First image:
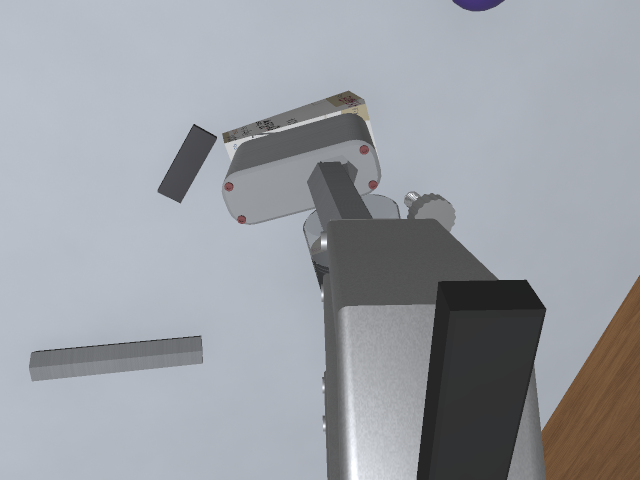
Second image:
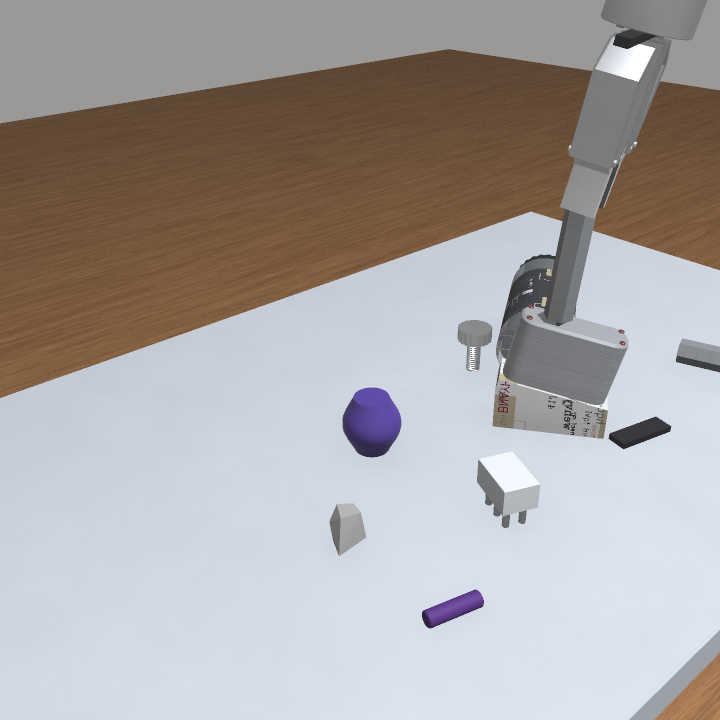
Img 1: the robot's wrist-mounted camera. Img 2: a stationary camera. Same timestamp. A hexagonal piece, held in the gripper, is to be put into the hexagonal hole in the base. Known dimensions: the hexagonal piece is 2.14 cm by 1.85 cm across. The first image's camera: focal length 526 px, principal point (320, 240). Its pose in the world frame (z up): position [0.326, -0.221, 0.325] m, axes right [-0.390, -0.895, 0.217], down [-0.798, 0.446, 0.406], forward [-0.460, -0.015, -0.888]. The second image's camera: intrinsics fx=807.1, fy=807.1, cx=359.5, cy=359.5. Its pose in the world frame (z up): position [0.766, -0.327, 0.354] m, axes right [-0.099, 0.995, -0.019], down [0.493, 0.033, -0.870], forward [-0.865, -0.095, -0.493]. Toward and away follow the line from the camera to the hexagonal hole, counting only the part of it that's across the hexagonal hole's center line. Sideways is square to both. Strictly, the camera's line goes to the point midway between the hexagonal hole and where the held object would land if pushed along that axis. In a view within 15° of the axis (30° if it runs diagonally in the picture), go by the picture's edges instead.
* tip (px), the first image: (328, 180)
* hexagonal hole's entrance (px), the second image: (551, 318)
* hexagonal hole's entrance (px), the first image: (336, 175)
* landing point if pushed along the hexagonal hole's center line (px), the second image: (556, 319)
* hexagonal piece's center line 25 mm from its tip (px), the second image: (564, 285)
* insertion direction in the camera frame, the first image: [-0.02, -0.47, 0.88]
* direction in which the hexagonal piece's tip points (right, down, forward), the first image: [-0.14, -0.43, 0.89]
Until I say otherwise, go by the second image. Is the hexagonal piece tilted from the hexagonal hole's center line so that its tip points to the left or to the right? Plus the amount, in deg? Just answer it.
7° right
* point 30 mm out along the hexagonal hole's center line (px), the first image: (339, 200)
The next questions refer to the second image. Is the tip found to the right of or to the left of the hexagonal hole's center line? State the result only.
right
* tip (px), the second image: (558, 316)
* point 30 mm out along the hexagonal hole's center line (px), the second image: (564, 282)
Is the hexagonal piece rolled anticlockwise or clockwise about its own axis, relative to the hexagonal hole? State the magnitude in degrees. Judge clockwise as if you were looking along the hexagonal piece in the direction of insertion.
15° clockwise
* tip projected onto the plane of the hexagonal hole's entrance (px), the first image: (328, 178)
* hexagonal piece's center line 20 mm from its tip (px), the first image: (335, 195)
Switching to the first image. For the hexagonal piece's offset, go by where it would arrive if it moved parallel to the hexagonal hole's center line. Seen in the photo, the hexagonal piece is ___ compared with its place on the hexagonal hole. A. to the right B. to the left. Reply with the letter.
B
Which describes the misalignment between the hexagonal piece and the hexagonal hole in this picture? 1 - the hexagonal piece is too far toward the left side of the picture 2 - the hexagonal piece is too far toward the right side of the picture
1
